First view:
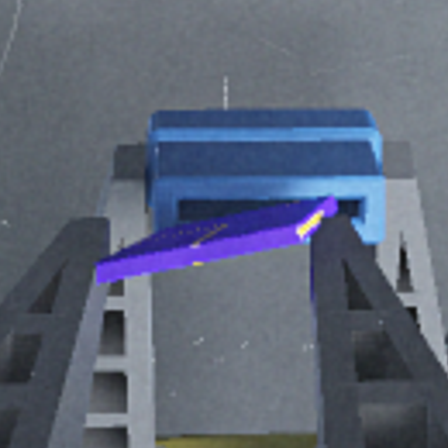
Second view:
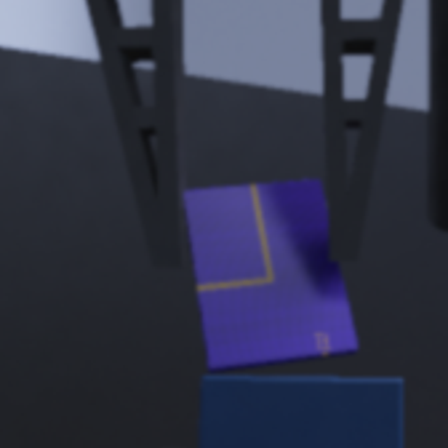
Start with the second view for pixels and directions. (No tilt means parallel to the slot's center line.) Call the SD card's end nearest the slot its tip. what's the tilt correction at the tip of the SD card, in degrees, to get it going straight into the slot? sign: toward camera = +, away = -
-18°
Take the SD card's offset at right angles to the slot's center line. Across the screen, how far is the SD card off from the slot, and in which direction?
3.0 mm to the left
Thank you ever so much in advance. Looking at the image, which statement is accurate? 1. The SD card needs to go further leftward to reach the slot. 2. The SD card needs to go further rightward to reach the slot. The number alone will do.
2
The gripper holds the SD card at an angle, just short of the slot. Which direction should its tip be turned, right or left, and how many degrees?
Left, 12 degrees
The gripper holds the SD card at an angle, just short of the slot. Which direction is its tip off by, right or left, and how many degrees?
Right, 12 degrees
